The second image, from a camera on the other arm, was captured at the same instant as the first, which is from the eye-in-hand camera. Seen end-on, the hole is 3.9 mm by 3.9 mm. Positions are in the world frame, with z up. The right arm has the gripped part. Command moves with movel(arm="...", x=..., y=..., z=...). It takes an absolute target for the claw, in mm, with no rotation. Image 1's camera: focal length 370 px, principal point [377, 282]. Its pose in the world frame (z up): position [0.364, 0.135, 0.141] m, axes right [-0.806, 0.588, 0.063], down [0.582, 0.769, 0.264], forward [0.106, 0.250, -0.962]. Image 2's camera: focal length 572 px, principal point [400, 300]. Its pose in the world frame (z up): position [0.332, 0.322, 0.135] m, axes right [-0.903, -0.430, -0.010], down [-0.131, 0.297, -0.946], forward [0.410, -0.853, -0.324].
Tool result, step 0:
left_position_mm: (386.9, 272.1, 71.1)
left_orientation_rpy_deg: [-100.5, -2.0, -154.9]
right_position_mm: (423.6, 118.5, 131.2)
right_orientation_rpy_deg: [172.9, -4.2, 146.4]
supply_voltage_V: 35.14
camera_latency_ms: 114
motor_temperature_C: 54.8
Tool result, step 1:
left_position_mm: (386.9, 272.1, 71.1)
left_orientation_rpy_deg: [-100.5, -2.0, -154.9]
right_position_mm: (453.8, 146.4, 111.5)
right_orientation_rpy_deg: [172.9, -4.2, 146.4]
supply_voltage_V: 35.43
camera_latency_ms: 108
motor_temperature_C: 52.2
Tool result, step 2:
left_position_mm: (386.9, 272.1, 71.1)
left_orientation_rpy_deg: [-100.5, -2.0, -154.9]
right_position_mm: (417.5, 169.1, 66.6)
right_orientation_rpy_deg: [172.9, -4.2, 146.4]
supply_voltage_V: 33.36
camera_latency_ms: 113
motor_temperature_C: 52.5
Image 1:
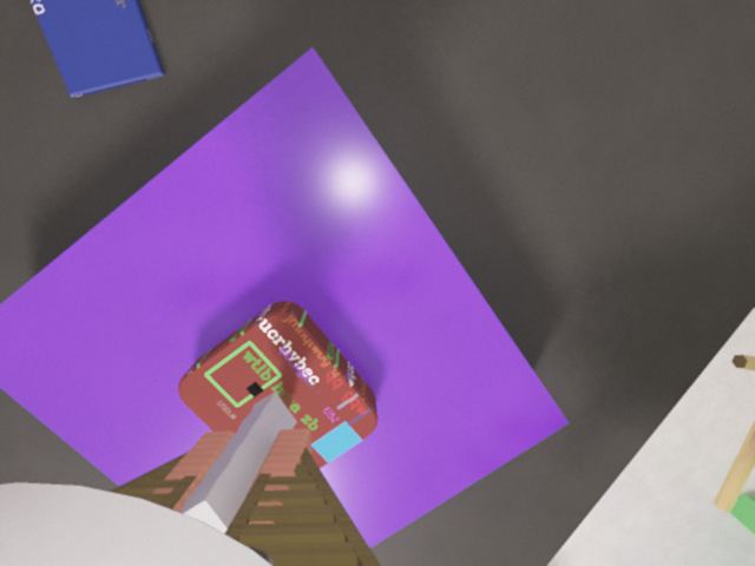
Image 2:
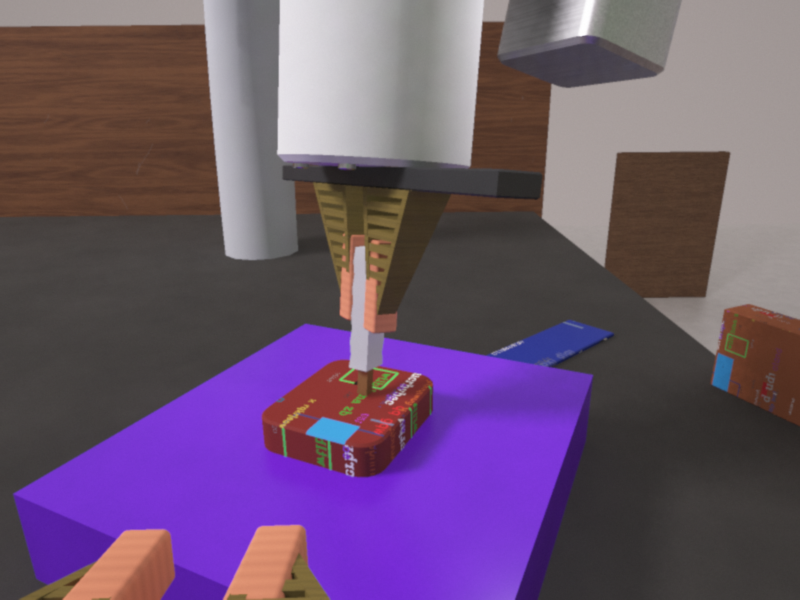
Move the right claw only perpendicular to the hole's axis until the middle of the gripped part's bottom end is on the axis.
movel(arm="right", x=423.2, y=162.0, z=66.6)
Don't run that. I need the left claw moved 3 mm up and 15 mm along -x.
movel(arm="left", x=371.9, y=272.1, z=74.1)
